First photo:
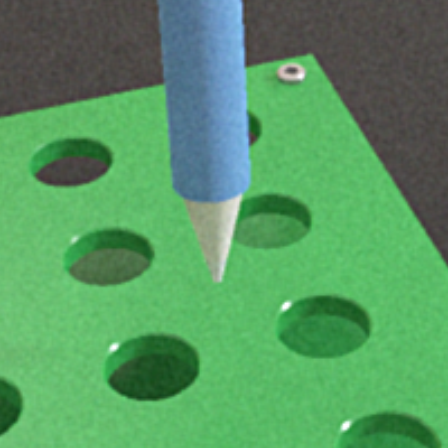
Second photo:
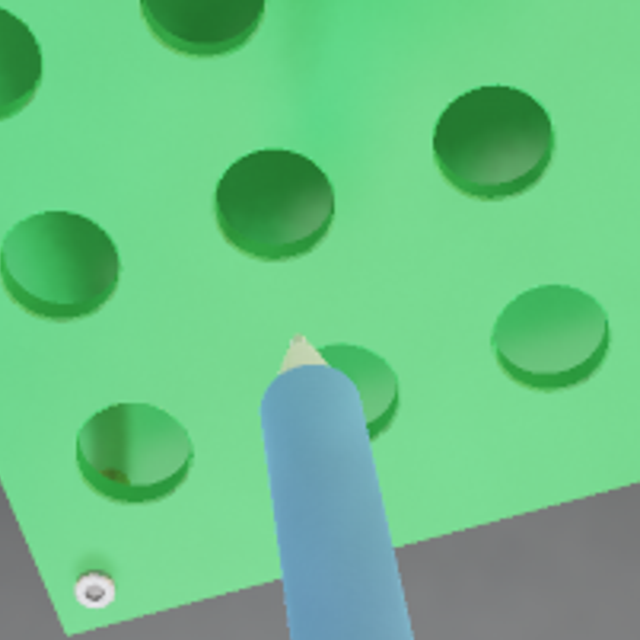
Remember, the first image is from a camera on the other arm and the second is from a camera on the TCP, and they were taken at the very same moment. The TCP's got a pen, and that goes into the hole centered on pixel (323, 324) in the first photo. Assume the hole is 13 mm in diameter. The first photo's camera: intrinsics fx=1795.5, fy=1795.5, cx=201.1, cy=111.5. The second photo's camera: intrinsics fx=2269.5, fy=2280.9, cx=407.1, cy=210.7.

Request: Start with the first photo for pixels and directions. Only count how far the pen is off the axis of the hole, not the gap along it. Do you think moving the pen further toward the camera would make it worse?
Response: Yes
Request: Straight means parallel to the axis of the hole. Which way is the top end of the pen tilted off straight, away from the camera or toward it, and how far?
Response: Away from the camera, 5.1 degrees
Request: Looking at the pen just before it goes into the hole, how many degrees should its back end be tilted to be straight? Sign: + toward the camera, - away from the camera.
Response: +5.1°
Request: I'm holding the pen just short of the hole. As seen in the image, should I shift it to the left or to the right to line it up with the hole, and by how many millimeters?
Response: To the right, 14 mm
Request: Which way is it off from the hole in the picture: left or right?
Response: Left
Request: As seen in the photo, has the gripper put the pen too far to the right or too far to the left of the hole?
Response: It has put it too far to the left.
